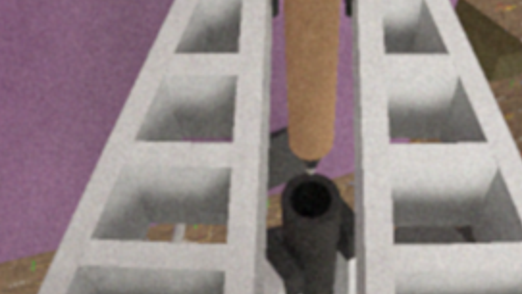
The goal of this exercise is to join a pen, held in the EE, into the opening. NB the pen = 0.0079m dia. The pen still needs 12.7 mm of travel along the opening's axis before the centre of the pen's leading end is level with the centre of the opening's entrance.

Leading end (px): (310, 172)
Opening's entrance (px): (311, 199)
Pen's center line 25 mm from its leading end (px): (311, 106)
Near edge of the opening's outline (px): (310, 218)
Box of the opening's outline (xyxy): [289, 180, 332, 218]
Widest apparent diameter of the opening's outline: 43 px
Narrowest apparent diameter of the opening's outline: 38 px
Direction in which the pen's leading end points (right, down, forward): [0.03, 0.59, 0.80]
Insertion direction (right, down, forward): [0.03, 0.60, 0.80]
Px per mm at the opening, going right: 4.9
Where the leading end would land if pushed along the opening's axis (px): (310, 199)
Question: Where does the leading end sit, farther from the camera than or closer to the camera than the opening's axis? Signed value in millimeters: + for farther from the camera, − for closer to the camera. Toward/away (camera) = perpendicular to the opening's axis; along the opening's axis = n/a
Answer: -0.1
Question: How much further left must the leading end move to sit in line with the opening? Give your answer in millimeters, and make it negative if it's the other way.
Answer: -0.1
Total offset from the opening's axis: 0.1 mm
